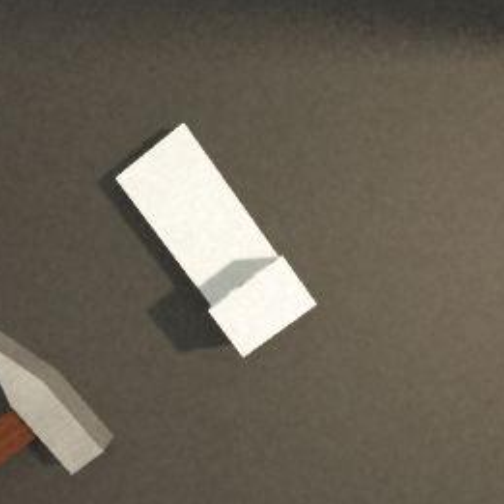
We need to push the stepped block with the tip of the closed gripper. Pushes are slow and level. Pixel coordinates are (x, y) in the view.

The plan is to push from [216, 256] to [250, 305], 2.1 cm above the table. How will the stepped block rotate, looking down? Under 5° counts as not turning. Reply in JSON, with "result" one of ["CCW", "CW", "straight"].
{"result": "straight"}
